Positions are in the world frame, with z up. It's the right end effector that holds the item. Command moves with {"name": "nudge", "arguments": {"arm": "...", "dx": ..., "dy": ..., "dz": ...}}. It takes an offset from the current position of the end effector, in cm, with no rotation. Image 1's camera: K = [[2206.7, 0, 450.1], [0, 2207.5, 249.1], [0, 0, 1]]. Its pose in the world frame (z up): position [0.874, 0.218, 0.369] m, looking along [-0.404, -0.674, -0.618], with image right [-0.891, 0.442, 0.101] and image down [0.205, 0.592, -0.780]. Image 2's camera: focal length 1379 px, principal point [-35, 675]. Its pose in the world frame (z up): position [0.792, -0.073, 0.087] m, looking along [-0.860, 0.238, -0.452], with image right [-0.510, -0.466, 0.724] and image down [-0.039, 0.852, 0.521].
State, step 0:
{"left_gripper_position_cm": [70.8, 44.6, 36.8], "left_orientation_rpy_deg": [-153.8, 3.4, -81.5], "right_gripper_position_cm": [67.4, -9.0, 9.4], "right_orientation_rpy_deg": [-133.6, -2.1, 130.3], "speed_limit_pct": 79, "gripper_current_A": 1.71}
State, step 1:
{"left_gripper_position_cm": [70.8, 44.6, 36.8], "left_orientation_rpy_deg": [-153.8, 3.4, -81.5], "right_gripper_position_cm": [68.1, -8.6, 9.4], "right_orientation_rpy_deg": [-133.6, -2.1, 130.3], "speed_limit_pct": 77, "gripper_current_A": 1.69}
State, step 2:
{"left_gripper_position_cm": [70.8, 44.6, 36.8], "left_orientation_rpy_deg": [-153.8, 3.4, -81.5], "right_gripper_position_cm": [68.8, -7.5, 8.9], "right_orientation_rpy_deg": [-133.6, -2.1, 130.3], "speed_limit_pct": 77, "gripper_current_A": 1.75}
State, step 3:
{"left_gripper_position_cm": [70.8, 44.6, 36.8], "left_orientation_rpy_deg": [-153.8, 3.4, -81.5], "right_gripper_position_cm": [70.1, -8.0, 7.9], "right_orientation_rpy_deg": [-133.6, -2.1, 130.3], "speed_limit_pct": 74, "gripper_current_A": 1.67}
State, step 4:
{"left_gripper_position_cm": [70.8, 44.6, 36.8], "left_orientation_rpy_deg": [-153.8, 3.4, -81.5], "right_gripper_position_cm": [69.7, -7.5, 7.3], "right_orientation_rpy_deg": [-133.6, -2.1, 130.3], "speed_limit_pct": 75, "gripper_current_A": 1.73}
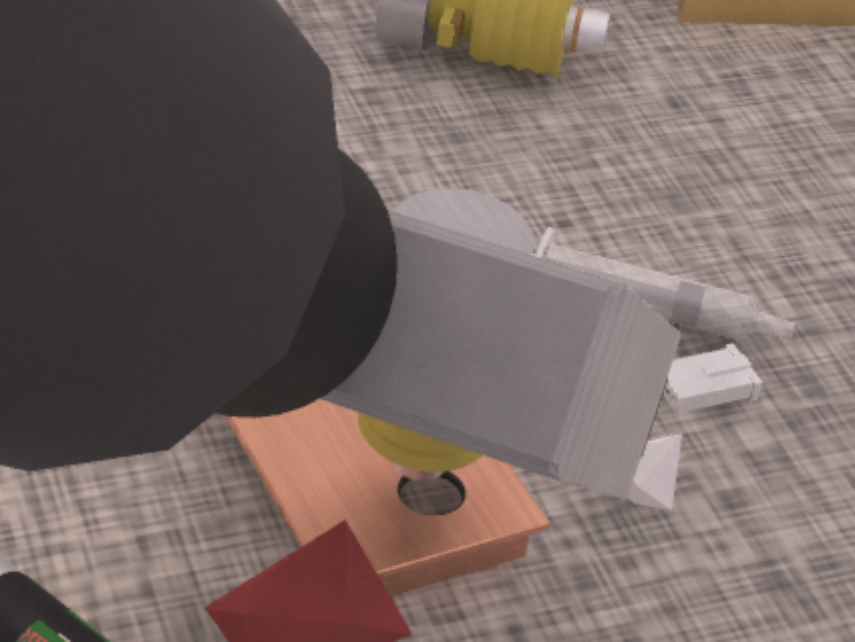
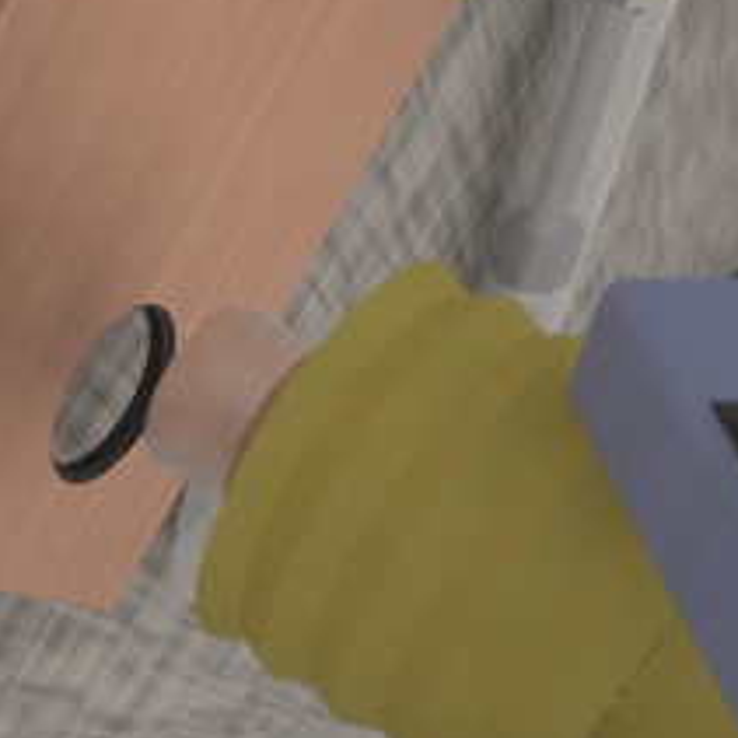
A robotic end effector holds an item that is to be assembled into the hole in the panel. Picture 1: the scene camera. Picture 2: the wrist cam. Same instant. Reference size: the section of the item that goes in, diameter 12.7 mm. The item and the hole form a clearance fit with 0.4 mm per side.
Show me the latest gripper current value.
1.73 A
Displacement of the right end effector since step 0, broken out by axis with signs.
[2.3, 1.5, -2.1]
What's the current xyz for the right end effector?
[69.7, -7.5, 7.3]
